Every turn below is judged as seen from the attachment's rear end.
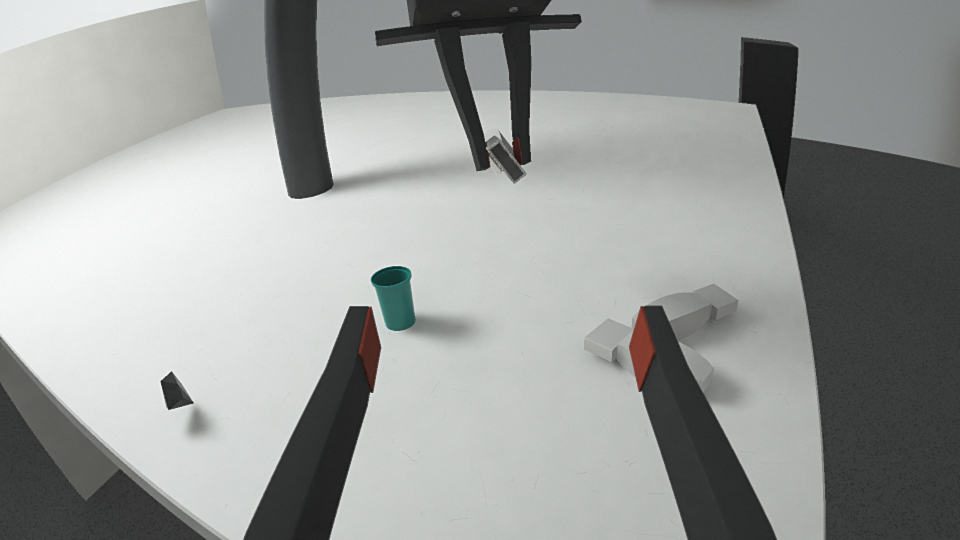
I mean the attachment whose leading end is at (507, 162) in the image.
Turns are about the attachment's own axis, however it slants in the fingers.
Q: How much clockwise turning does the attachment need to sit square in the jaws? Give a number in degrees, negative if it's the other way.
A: -32
